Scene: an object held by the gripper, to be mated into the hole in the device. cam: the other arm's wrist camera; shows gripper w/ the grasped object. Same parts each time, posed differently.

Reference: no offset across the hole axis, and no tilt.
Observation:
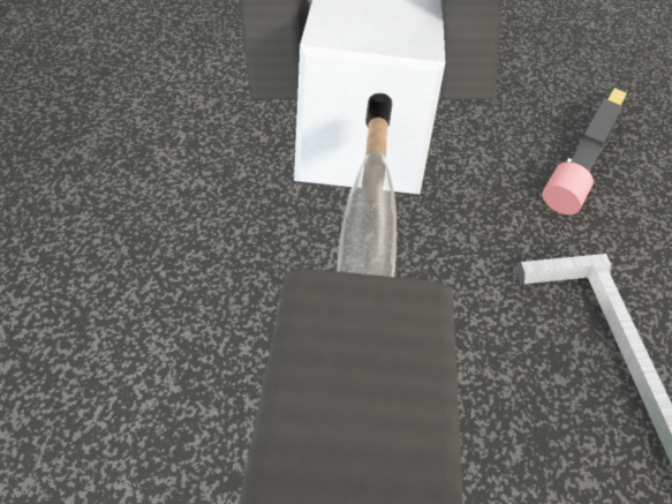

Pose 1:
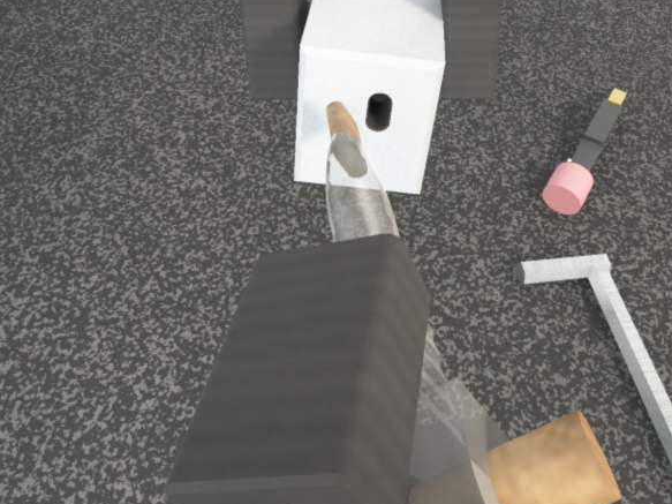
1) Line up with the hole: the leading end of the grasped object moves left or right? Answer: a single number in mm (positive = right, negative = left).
5.8
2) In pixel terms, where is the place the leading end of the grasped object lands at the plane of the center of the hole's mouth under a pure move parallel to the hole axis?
(344, 99)
